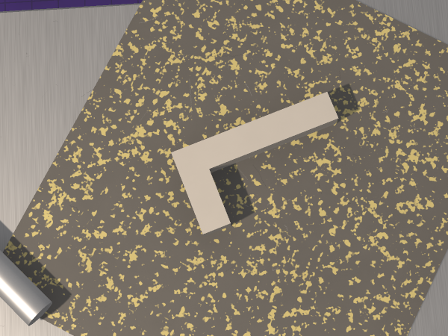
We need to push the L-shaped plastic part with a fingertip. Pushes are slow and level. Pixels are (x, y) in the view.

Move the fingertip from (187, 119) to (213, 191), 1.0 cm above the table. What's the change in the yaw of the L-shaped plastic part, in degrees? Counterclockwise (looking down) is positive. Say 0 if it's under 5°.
31

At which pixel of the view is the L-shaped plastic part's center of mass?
(242, 154)

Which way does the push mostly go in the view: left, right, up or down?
down
